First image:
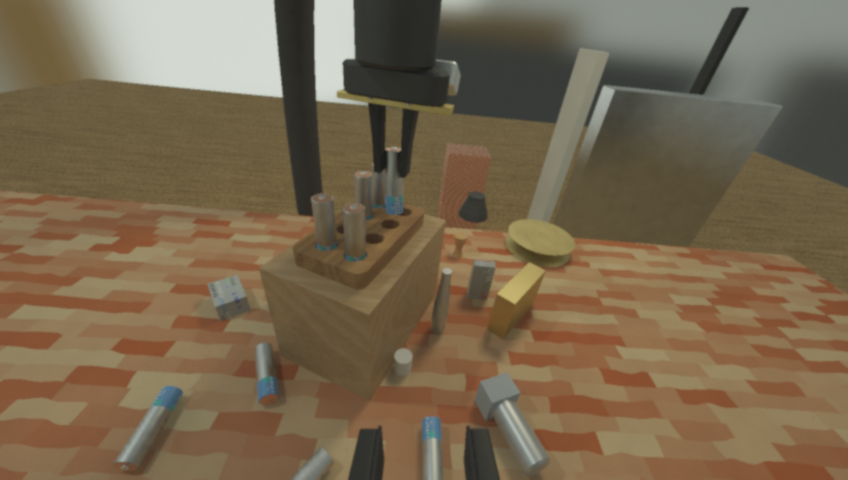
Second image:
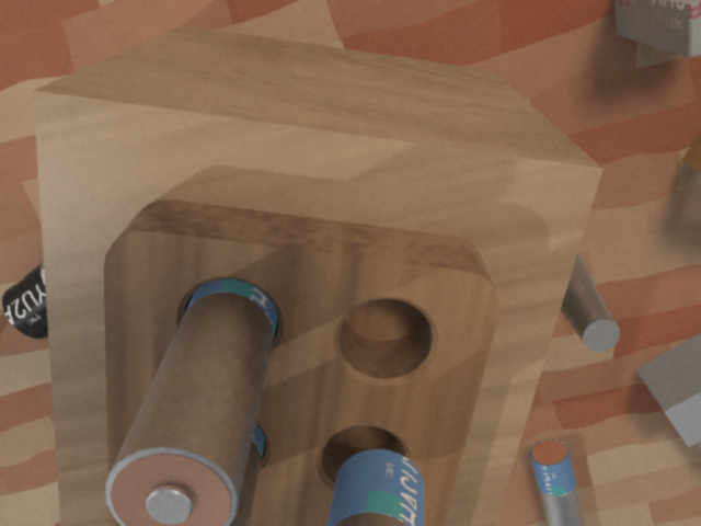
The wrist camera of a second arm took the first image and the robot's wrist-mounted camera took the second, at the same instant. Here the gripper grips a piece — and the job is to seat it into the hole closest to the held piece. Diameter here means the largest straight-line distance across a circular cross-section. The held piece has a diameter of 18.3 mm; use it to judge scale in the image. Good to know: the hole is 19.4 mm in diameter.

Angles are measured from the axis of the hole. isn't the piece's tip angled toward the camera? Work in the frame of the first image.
yes
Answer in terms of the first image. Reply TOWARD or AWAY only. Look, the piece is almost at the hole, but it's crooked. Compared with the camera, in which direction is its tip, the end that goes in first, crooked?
TOWARD
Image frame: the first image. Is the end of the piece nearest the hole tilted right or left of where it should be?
right
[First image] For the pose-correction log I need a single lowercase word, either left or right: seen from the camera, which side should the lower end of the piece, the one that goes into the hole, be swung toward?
left
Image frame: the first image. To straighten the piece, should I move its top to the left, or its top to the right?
Top to the right
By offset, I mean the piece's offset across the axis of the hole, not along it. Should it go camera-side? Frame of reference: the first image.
Yes.
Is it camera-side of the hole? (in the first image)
No.
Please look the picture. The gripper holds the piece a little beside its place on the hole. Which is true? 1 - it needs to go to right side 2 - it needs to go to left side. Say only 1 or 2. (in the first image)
2
